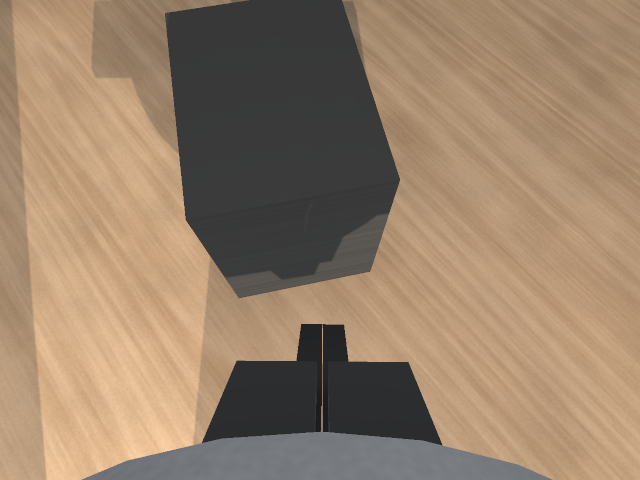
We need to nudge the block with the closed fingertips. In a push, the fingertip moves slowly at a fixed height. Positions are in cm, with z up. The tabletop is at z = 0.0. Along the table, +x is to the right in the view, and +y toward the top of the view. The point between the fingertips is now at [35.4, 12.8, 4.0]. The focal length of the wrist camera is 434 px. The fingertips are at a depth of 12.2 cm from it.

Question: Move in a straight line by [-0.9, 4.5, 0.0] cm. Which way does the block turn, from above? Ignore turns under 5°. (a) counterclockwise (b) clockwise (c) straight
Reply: c

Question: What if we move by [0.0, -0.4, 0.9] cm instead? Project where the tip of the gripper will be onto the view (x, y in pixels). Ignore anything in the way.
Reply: [322, 364]

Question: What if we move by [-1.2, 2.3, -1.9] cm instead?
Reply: [285, 295]

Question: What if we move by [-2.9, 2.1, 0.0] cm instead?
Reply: [225, 283]

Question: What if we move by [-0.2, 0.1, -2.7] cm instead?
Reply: [317, 364]
